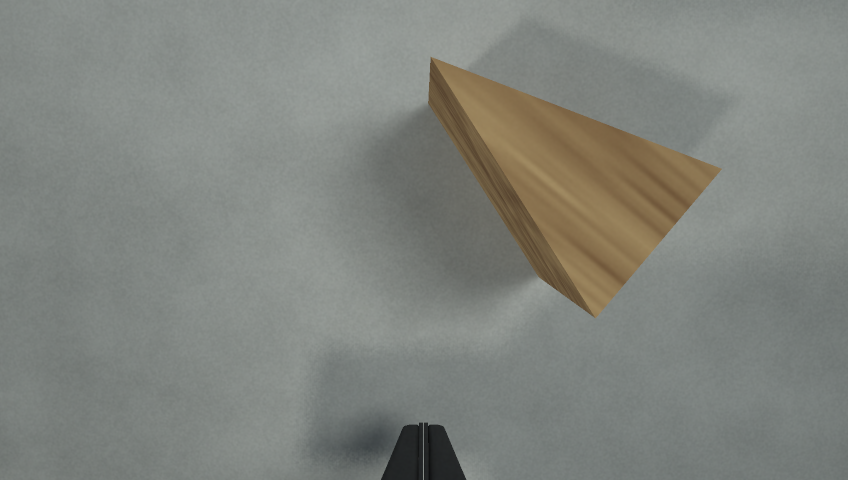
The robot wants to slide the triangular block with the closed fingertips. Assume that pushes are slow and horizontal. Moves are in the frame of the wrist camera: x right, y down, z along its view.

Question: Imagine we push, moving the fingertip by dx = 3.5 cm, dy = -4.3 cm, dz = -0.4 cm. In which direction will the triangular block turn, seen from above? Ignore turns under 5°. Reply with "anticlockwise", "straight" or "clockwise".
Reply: anticlockwise
